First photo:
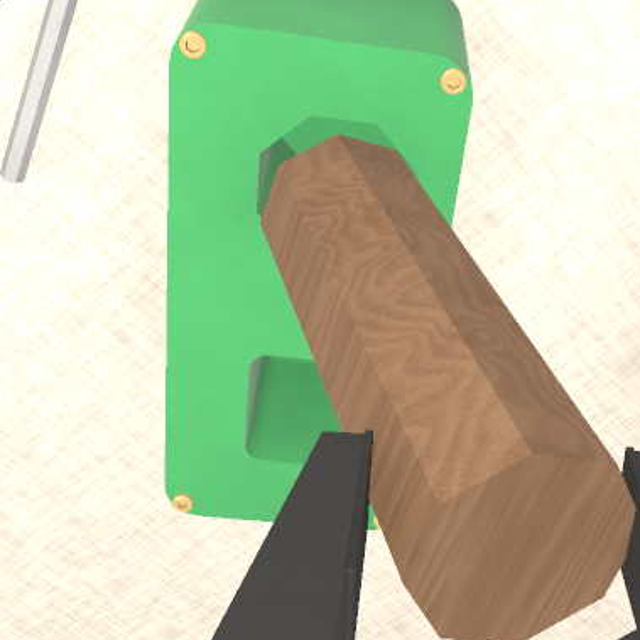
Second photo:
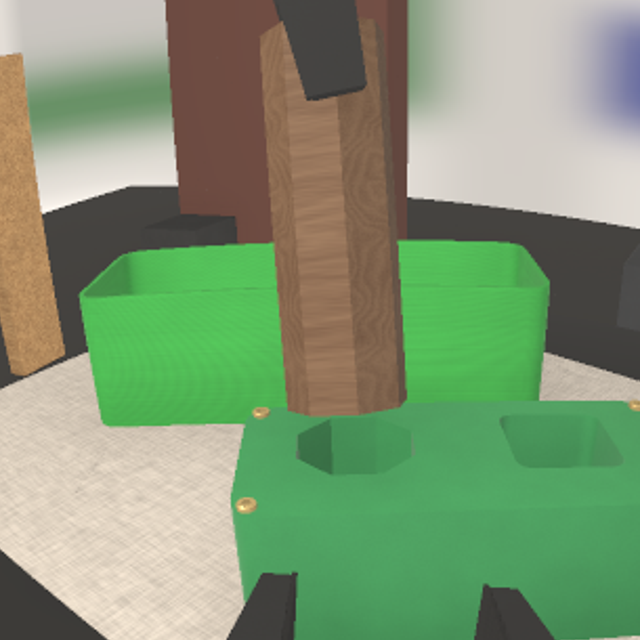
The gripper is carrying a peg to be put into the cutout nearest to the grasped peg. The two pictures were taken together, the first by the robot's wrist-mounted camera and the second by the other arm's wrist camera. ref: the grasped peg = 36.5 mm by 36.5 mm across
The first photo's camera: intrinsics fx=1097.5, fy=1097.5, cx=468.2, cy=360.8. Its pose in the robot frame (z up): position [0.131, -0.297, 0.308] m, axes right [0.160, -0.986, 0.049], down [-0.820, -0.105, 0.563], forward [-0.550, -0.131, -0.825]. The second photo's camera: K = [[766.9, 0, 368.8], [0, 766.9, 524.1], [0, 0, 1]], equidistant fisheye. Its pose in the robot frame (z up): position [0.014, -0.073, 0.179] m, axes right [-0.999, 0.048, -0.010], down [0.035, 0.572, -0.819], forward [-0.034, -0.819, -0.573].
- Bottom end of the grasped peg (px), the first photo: (342, 211)
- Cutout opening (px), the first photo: (336, 192)
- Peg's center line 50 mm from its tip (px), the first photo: (398, 316)
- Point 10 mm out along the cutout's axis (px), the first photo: (334, 210)
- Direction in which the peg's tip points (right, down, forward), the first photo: [-0.32, -0.54, 0.78]
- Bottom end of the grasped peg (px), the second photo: (348, 404)
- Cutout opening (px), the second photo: (355, 444)
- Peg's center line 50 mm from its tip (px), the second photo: (337, 250)
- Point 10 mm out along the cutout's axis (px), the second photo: (354, 417)
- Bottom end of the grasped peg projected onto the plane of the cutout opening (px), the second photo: (348, 441)
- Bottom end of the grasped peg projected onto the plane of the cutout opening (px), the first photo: (344, 186)
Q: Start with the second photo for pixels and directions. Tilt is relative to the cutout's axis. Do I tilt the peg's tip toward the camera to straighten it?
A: No.
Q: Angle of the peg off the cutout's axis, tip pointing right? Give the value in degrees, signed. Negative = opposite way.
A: 3
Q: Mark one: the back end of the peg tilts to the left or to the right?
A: left
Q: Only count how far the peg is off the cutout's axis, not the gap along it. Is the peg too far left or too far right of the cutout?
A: left
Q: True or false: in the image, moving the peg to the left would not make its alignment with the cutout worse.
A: False
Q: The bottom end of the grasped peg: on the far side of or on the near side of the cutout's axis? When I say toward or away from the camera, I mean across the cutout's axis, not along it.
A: Far side
